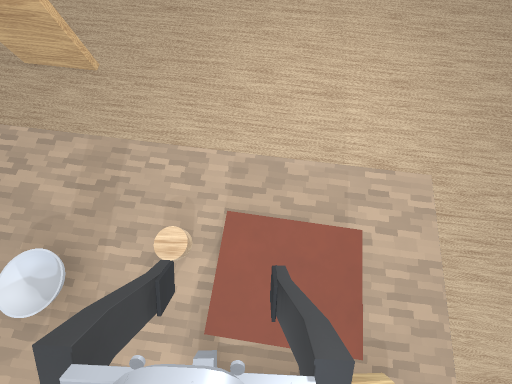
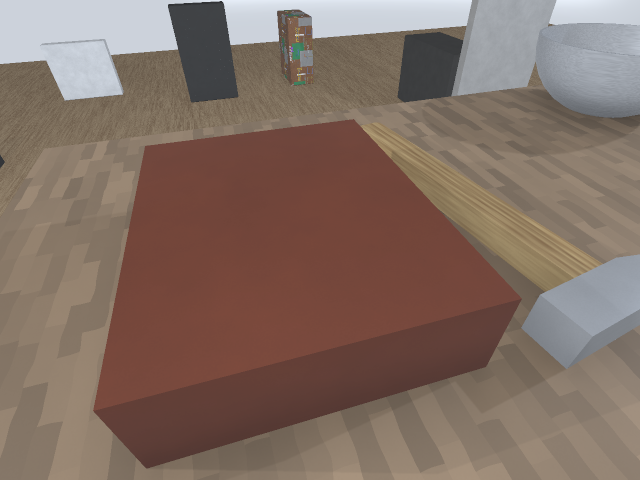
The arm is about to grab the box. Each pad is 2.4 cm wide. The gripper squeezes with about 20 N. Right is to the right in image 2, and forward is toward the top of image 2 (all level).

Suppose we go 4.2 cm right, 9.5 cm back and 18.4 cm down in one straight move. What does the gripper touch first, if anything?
Nothing
